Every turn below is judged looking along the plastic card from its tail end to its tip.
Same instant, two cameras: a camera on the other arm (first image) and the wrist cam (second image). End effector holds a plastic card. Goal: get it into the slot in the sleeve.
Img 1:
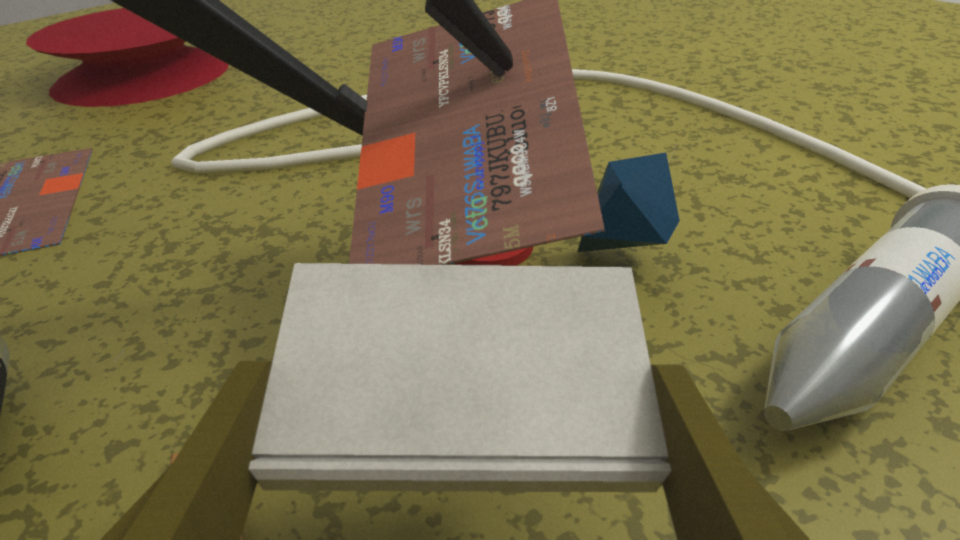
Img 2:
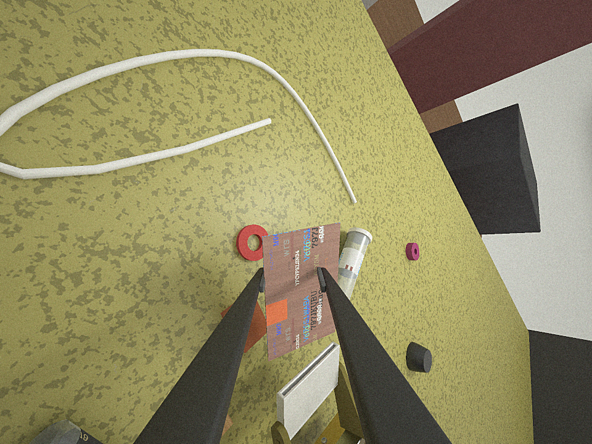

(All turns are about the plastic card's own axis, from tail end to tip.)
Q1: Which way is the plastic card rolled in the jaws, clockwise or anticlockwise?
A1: Anticlockwise
